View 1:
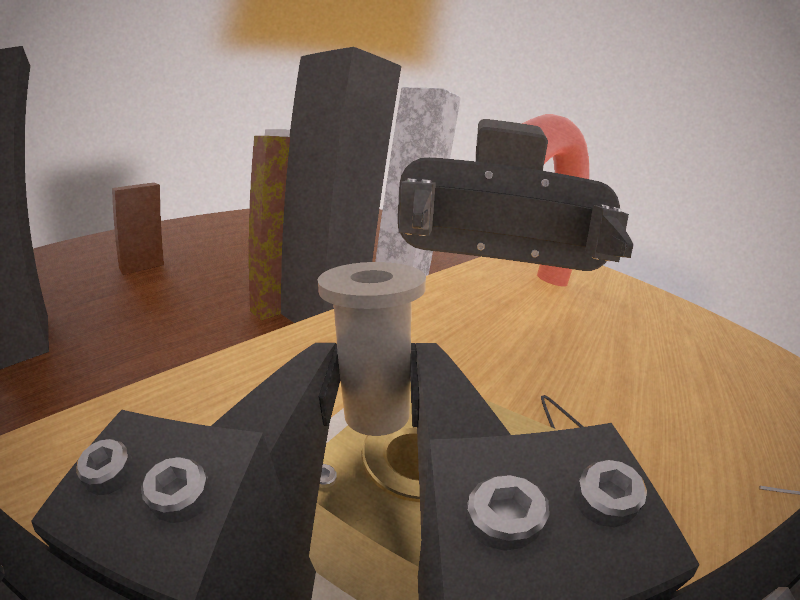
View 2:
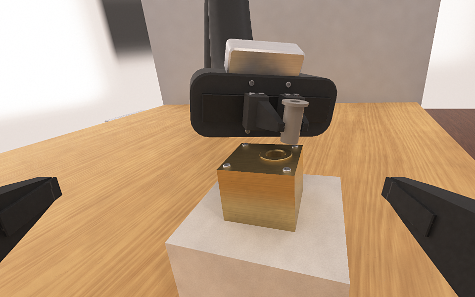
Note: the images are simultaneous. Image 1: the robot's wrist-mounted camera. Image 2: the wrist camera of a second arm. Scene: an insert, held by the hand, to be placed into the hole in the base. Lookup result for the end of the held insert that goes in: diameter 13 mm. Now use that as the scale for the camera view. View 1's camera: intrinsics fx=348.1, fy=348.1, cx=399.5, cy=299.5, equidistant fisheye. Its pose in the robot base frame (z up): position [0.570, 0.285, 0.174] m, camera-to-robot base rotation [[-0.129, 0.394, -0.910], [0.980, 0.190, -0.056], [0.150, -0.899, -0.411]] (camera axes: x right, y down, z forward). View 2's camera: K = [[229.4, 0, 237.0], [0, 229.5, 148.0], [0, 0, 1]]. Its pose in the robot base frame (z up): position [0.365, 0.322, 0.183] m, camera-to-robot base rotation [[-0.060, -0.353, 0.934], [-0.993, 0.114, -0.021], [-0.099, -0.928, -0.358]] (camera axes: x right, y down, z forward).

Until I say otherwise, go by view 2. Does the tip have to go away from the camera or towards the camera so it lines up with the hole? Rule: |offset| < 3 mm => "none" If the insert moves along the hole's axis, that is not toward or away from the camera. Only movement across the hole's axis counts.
none
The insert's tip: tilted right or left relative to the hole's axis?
left
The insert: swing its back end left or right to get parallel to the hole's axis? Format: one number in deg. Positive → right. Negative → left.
-9
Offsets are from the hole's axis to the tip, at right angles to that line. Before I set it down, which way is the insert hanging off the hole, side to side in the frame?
Right
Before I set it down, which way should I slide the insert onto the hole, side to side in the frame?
Left
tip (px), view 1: (376, 413)
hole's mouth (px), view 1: (417, 452)
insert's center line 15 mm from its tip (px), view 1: (374, 349)
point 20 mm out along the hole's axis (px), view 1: (438, 381)
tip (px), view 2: (289, 141)
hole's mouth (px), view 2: (275, 153)
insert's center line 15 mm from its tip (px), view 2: (292, 120)
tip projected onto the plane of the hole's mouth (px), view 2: (289, 152)
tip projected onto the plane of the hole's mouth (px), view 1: (372, 441)
